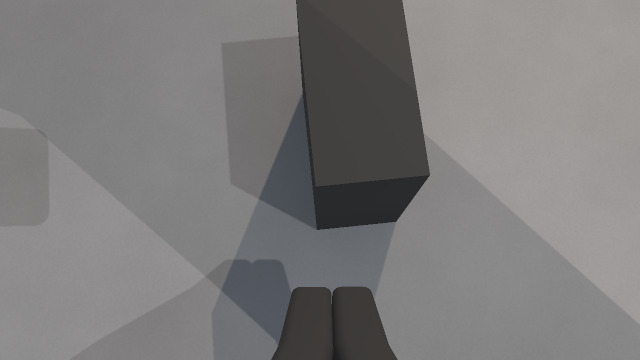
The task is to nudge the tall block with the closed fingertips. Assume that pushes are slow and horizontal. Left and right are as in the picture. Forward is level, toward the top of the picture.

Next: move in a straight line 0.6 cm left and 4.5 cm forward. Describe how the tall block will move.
It slides, and turns clockwise by about 15° (seen from above).

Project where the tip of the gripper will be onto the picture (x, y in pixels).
[309, 148]

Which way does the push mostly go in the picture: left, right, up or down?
up
